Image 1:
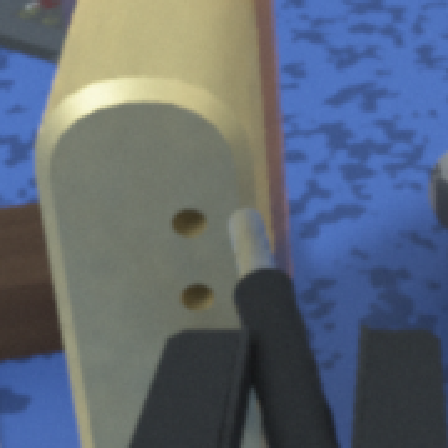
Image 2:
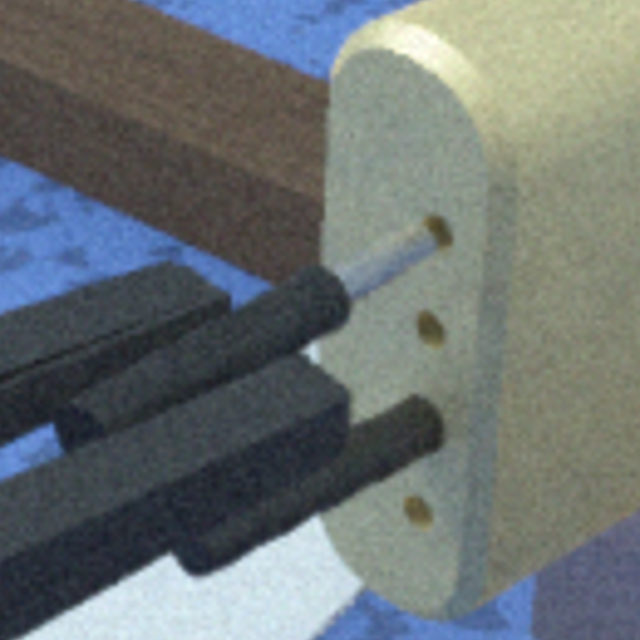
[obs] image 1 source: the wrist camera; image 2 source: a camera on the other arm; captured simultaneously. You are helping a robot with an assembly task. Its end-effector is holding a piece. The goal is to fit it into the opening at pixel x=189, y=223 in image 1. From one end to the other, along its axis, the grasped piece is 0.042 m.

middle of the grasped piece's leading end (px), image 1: [245, 222]
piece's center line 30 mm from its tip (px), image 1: [293, 406]
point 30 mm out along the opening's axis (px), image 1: [172, 414]
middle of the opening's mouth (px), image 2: [437, 233]
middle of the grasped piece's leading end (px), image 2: [419, 242]
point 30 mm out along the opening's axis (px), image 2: [180, 357]
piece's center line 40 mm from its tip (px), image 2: [100, 427]
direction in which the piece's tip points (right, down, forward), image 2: [0.56, -0.35, 0.75]
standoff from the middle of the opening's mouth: 9.5 mm
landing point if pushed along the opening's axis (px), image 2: [497, 204]
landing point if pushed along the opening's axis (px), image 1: [246, 172]
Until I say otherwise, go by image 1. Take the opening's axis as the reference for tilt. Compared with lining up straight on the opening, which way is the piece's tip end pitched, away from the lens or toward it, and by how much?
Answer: Away from the lens, 4.8°
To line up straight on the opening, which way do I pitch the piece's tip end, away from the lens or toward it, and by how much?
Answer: Toward the lens, 4.8°
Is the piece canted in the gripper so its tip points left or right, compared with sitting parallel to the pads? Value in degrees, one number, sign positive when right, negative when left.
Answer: -15.2
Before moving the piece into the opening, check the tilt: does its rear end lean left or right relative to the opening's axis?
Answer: right
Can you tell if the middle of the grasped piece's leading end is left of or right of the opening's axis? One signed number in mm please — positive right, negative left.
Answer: +5.9
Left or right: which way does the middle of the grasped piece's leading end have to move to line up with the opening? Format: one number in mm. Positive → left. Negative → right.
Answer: +5.9
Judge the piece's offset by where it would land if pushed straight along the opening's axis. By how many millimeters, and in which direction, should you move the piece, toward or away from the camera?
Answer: 6.9 mm away from the camera
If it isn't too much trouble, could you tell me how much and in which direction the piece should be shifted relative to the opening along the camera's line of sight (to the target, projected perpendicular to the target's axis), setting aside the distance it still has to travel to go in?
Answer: 6.9 mm away from the camera
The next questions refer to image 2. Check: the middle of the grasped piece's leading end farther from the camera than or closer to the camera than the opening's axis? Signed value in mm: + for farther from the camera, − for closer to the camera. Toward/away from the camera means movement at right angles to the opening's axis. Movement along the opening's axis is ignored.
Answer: -9.1
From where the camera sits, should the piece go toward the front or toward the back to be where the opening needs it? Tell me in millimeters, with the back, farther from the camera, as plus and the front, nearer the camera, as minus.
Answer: +9.1 mm
